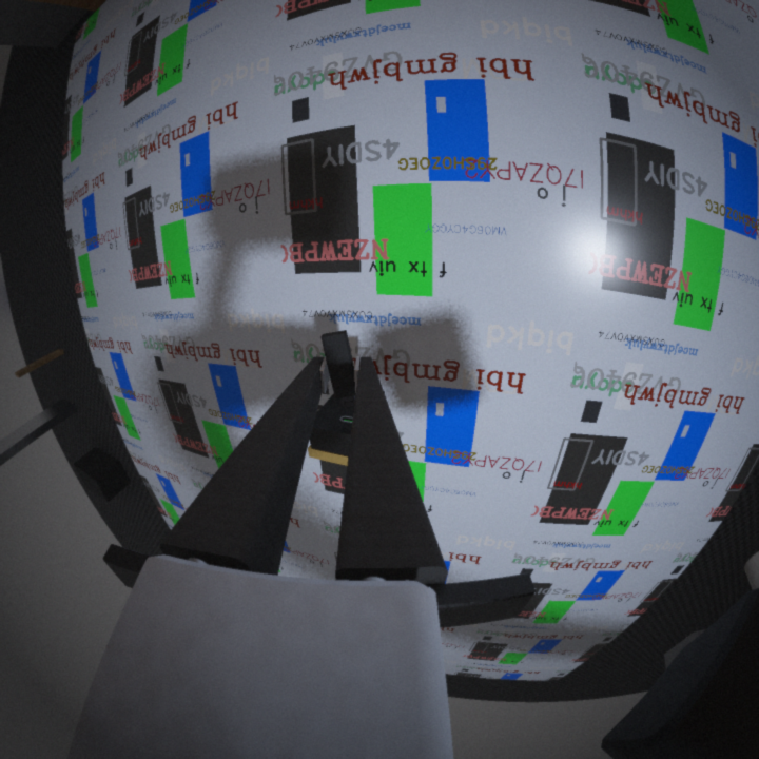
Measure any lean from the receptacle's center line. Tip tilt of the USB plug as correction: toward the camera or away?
As correction, the tip should be tilted 5° away from the camera.
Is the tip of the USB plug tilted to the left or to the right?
The tip is tilted to the right.
